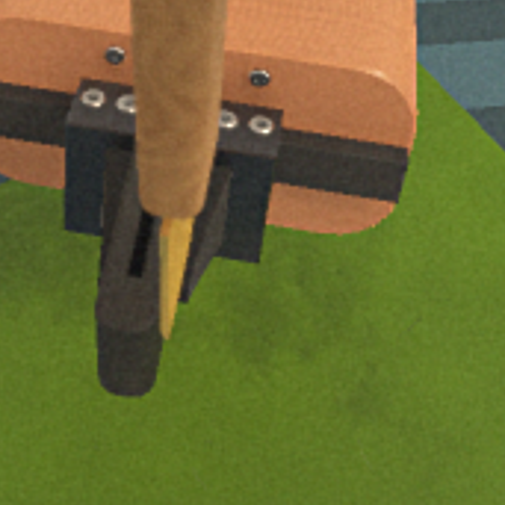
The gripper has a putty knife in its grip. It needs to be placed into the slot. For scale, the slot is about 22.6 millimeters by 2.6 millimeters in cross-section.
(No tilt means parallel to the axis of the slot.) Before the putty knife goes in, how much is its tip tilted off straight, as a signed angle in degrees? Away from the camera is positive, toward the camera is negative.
+7°
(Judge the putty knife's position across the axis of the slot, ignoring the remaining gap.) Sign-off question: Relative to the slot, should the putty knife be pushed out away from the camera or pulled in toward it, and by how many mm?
Out away from the camera, 17 mm
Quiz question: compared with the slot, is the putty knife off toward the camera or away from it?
Toward it
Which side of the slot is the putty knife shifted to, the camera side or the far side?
The camera side, 17 mm.
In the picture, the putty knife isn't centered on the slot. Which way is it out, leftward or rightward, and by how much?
Rightward, 6 mm
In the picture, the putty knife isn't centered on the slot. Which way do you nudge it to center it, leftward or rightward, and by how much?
Leftward, 6 mm
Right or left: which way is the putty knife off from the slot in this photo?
It's off to the right.
